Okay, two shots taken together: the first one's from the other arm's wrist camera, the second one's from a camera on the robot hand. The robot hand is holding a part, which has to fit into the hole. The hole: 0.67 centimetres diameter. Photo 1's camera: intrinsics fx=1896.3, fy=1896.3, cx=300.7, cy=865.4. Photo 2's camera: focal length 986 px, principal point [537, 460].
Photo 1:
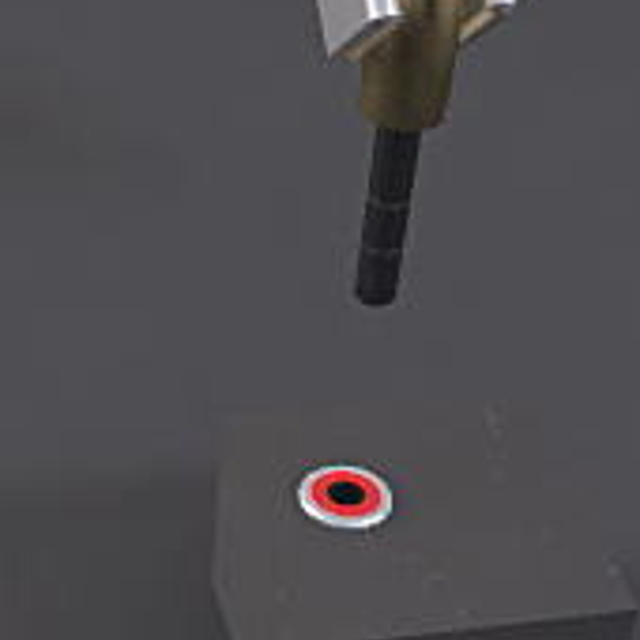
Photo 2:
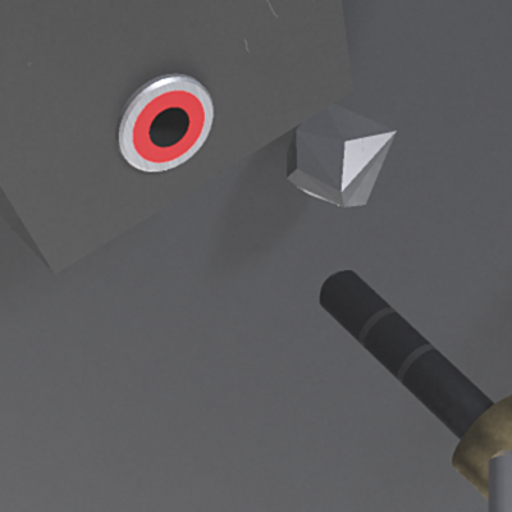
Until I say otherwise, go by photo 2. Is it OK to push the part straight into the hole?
Yes. It's lined up and straight, so push it straight in.
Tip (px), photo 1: [374, 298]
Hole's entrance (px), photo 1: [346, 493]
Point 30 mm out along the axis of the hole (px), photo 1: [368, 336]
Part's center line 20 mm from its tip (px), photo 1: [392, 175]
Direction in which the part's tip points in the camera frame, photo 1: [-0.10, 0.64, 0.76]
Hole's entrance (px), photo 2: [169, 127]
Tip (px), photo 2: [333, 284]
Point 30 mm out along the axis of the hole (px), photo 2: [302, 254]
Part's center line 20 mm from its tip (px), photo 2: [434, 380]
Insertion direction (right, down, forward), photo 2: [-0.70, -0.66, 0.27]
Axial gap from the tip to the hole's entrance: 36.6 mm
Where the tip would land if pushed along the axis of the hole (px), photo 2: [169, 127]
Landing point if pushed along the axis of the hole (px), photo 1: [346, 493]
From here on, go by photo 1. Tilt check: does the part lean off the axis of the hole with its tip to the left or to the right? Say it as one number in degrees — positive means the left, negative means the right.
0
